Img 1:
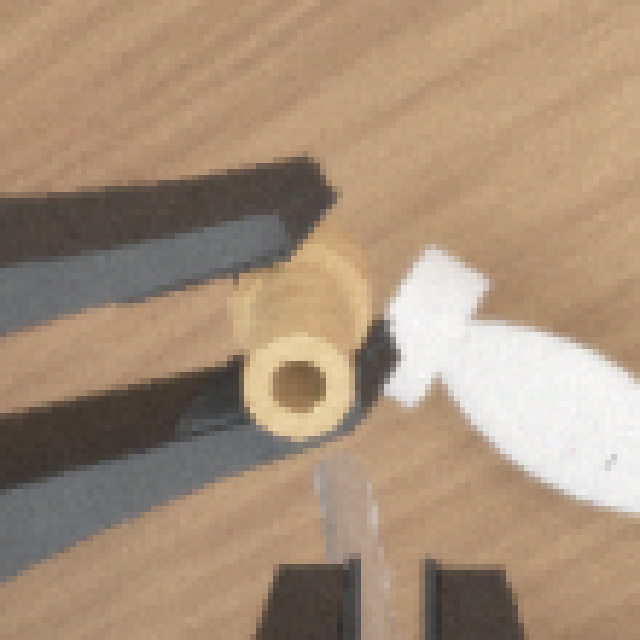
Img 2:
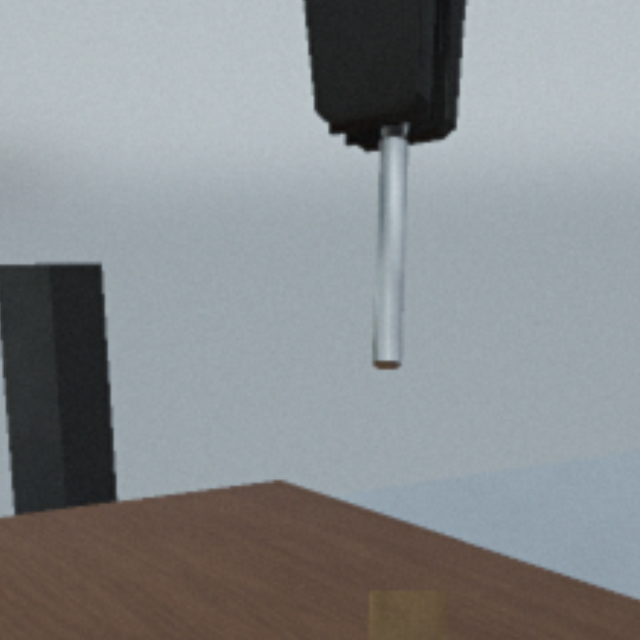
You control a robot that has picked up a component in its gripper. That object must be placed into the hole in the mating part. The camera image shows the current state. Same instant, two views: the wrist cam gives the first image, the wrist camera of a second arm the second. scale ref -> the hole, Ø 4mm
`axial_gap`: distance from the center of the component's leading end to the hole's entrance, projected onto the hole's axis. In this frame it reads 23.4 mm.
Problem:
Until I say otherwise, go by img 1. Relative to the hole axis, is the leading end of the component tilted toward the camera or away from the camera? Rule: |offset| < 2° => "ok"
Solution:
ok
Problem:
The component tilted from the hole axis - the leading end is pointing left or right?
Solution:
Left
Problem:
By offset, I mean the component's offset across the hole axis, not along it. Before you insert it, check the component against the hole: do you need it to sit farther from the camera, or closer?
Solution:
Farther
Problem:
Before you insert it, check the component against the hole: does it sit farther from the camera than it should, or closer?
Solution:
Closer
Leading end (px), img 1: (342, 472)
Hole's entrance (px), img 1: (298, 386)
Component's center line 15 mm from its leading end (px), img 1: (359, 583)
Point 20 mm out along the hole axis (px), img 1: (296, 504)
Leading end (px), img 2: (387, 366)
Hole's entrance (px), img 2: (407, 591)
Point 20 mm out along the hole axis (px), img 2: (408, 392)
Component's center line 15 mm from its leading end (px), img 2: (391, 231)
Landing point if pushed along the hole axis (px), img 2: (386, 592)
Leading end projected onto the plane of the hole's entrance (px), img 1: (338, 338)
